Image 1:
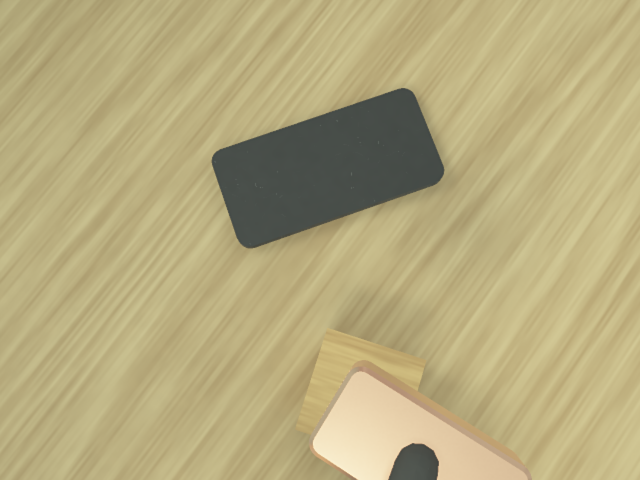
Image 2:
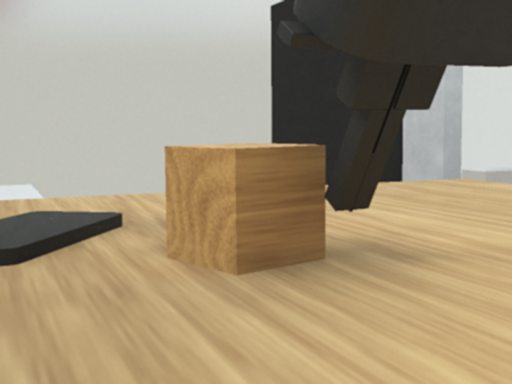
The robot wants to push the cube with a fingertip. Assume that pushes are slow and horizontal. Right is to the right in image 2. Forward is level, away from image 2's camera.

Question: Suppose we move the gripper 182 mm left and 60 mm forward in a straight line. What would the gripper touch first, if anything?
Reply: The cube
